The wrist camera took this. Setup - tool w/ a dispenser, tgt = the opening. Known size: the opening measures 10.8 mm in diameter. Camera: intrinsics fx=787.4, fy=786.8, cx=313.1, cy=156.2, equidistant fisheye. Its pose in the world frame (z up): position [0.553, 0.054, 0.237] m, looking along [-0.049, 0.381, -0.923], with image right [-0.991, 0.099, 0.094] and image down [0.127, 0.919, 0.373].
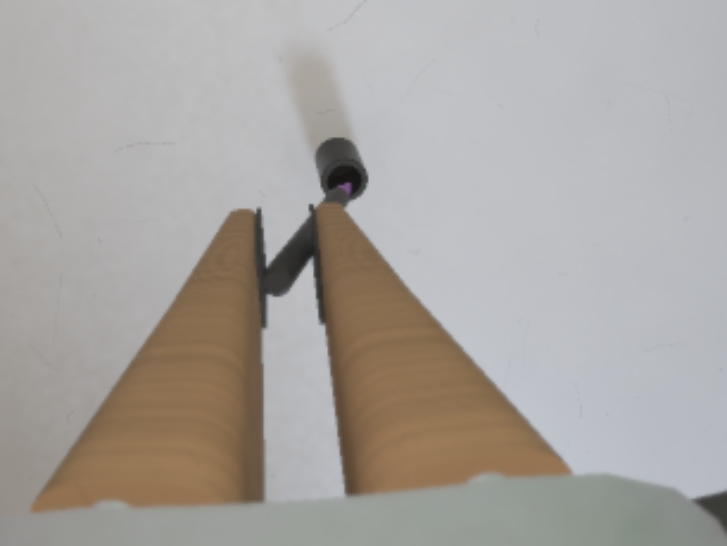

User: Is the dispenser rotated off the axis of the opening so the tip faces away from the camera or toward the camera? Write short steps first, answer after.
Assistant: Tip at (348, 184)
50 mm back along its center line: (314, 230)
If it were straight, that would be at (377, 270)
The difference has a component of 51.0 px toward the camera
At about 3.71 px/mm, that's 51.0 / 3.71 = 13.7 mm
Its rear end leans asin(13.7 / 50) = 16° that way, so its tip points away from the camera
Answer: away
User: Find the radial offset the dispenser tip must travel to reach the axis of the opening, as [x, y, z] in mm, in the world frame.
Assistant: [0.2, 3.1, 0.0]
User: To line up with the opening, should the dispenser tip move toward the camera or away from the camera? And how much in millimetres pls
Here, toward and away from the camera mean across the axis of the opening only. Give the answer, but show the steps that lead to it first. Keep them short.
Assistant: Tip at (348, 184), opening at (344, 181)
Gap along the axis ≈ 9.7 mm
Pushed straight in, it lands at (344, 171)
Its miss has a component of 8.9 px toward the camera
Scale that way ≈ 2.98 px/mm
Offset = 8.9 / 2.98 = 3.0 mm
Answer: away, 3.0 mm
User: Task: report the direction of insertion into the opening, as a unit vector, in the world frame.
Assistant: [0.00, 0.00, -1.00]
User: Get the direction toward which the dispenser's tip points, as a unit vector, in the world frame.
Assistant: [-0.27, 0.22, -0.94]
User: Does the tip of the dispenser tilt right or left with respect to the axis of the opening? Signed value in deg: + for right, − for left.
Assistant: 13
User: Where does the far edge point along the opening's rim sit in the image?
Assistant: (349, 196)
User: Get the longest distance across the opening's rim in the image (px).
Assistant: 35 px
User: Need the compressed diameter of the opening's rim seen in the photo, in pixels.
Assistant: 32 px
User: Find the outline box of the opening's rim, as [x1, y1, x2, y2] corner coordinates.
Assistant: [326, 164, 362, 197]
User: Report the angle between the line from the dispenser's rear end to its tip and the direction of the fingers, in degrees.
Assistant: 18°
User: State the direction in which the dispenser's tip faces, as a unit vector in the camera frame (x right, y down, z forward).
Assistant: [0.20, -0.18, 0.96]
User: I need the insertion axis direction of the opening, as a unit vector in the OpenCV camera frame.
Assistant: [-0.09, -0.37, 0.92]
